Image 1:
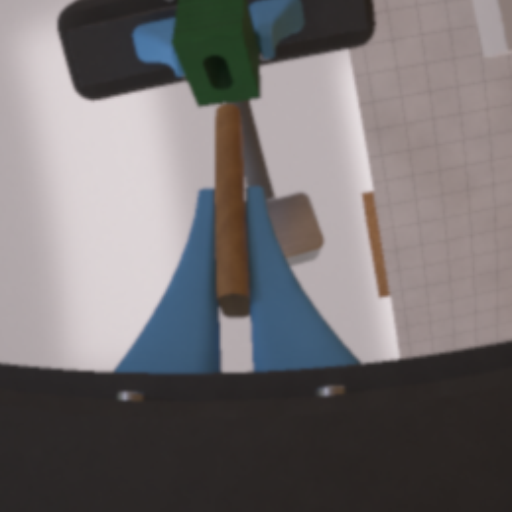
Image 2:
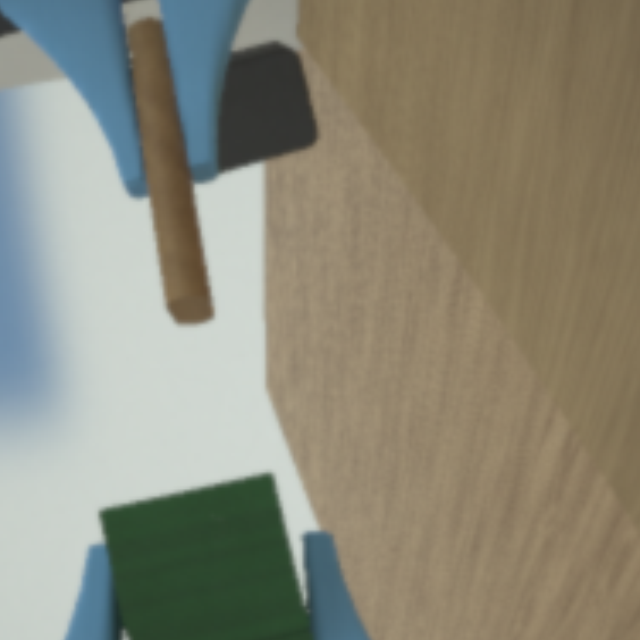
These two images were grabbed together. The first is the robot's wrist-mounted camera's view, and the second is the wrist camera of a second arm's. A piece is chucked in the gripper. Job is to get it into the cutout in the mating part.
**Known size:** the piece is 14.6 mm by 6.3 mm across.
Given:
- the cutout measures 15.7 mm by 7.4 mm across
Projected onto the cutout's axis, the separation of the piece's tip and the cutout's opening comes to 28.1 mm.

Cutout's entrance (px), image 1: x=218, y=73
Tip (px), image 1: x=229, y=123
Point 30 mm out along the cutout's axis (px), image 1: x=214, y=152
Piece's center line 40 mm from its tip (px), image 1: x=233, y=265
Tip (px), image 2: x=191, y=311
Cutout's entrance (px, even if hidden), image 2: x=187, y=499
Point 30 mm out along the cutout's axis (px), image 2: x=144, y=289
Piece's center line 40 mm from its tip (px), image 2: x=156, y=87
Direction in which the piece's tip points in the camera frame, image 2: [0.21, 0.96, -0.18]
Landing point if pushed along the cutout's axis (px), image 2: x=231, y=494
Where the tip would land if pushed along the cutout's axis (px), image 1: x=231, y=48
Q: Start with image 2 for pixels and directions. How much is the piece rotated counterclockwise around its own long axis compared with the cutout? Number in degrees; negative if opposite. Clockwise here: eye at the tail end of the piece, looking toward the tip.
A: -8
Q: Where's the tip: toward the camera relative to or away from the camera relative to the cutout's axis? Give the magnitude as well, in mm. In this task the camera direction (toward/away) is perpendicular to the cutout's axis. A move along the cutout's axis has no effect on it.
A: Away, 9.6 mm
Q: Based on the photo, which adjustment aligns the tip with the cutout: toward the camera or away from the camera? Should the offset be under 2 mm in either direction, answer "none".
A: Toward
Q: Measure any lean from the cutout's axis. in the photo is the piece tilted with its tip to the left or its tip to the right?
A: left
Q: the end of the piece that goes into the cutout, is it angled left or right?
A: left
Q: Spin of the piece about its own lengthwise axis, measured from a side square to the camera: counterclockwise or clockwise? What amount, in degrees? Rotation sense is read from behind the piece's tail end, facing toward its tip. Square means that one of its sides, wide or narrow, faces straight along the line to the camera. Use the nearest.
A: Clockwise, 6 degrees
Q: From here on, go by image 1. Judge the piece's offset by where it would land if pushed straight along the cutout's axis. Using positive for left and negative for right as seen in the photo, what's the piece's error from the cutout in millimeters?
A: -3.6 mm
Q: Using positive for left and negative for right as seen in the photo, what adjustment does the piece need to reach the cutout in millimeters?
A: +3.6 mm
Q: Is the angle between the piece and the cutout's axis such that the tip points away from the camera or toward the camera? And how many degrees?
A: Away, 3 degrees
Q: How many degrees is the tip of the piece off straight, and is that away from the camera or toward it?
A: 3°, away from the camera
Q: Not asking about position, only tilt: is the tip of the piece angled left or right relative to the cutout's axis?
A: Left
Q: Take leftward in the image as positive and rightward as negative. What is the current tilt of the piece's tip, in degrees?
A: 2°
